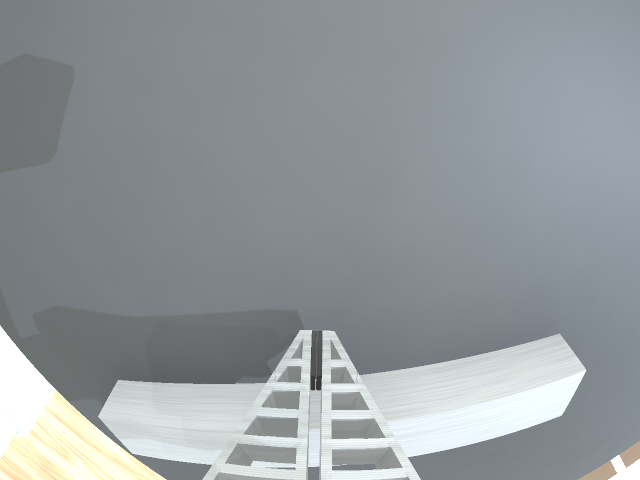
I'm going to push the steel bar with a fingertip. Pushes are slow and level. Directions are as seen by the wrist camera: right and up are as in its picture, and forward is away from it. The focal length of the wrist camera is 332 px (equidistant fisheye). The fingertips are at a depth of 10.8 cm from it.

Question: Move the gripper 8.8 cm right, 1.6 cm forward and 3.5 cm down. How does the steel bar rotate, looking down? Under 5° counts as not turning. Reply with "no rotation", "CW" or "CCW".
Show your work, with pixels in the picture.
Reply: The push goes from (316, 339) to (510, 389).
In the picture, it goes mostly right.
The center of mass is at (334, 424).
The push's line passes above the center of mass.
Pushing right, above the center of mass, turns it clockwise.
Answer: CW

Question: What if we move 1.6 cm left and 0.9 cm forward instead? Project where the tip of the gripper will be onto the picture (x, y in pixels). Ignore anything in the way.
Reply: (273, 331)

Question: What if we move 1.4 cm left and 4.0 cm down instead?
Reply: (278, 437)

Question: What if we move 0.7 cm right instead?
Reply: (337, 339)
